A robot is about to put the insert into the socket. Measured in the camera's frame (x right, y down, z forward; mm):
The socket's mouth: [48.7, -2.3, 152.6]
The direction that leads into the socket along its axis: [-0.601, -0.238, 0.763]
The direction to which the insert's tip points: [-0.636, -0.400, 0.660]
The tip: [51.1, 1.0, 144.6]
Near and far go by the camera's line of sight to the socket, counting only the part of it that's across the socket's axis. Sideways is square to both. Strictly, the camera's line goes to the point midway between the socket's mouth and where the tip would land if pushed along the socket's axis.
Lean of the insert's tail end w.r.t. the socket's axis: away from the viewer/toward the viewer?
Away

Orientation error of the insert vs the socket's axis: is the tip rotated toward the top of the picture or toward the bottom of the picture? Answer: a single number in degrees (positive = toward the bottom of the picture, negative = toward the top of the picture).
-9

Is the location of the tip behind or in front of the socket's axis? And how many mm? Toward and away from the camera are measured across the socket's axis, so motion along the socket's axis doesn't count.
2.8 mm in front

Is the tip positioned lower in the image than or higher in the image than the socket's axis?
Lower
